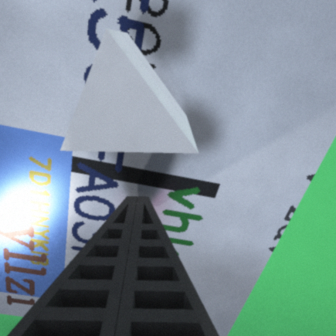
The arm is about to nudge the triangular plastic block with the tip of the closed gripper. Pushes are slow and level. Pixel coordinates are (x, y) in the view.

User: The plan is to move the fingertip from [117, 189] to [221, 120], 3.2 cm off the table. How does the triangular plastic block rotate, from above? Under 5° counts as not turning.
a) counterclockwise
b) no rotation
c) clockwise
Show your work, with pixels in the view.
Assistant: In the view, it goes mostly right.
The center of mass is at [131, 100]. Projected to the push's height, it's at [126, 108].
The push's line passes below the center of mass.
Pushing right, below the center of mass, turns it counterclockwise.
Answer: a
